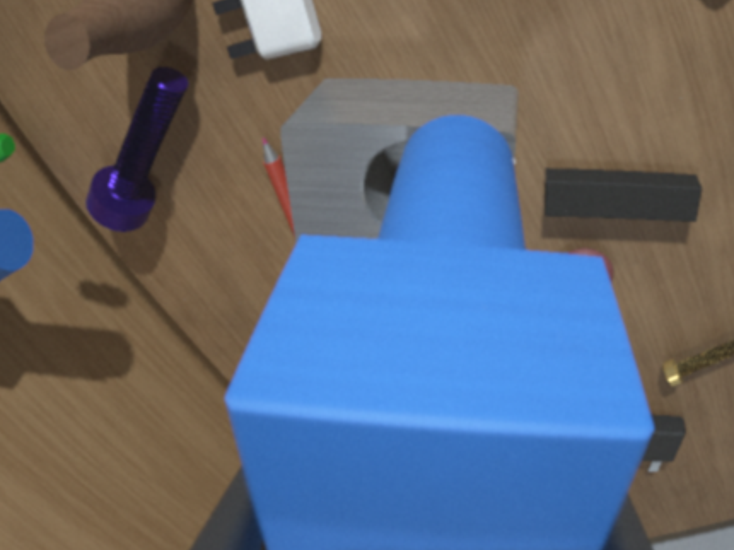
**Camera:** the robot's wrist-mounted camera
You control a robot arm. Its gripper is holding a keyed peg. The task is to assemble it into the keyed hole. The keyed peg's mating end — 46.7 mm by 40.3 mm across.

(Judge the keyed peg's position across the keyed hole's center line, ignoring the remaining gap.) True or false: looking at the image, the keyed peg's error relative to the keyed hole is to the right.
True

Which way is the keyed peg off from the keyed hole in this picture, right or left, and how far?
Right, 12.0 mm

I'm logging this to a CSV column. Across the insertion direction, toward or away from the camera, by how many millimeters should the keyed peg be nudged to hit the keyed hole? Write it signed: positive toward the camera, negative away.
-21.7

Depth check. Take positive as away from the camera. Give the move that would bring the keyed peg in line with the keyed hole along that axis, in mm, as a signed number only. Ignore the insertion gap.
+21.7

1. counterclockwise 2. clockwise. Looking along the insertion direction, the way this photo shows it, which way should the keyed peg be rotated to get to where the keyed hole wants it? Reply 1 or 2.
1

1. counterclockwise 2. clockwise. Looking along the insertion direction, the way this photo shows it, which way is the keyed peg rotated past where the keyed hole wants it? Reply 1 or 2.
2

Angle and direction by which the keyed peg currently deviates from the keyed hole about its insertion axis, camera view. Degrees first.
2° clockwise

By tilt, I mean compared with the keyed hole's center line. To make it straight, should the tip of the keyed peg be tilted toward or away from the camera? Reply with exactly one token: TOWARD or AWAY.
TOWARD

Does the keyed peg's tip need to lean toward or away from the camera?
It needs to lean toward the camera.

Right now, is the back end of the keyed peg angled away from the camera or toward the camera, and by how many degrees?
Toward the camera, 5 degrees

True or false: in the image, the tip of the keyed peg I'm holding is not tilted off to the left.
False

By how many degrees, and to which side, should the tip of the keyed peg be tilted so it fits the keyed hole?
3° to the right

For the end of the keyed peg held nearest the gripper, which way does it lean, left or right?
right
